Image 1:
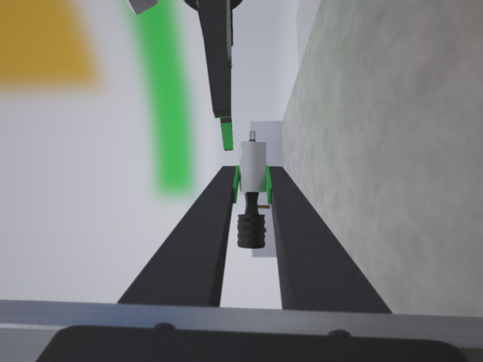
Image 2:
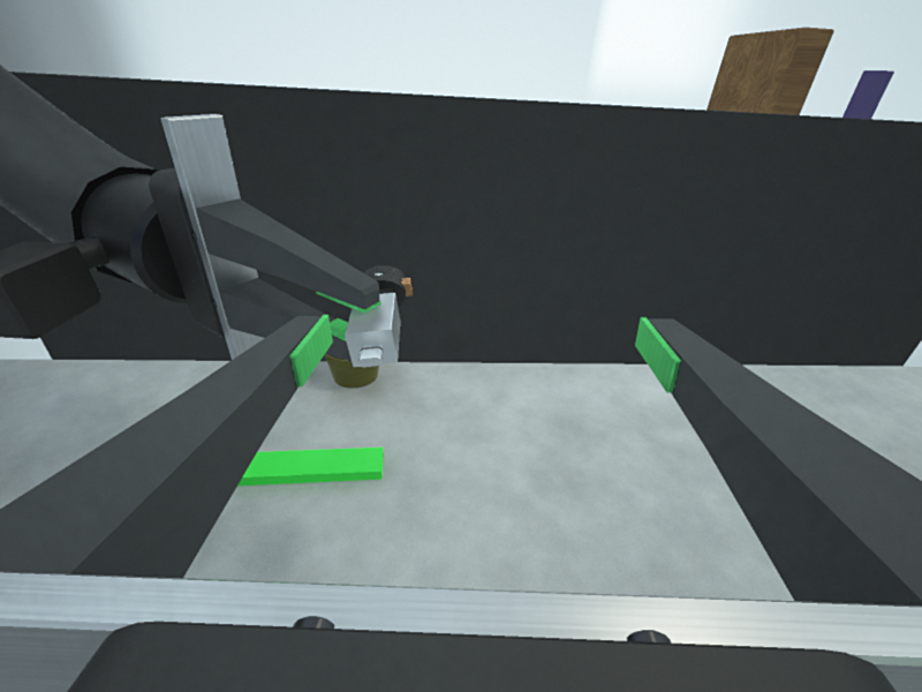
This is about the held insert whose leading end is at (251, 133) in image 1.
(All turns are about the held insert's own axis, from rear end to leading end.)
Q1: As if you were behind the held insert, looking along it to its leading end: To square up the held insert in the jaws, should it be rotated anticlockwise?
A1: Yes

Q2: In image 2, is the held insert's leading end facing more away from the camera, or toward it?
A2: Toward

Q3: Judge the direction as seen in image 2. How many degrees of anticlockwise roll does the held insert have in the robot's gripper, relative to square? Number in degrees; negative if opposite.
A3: 8
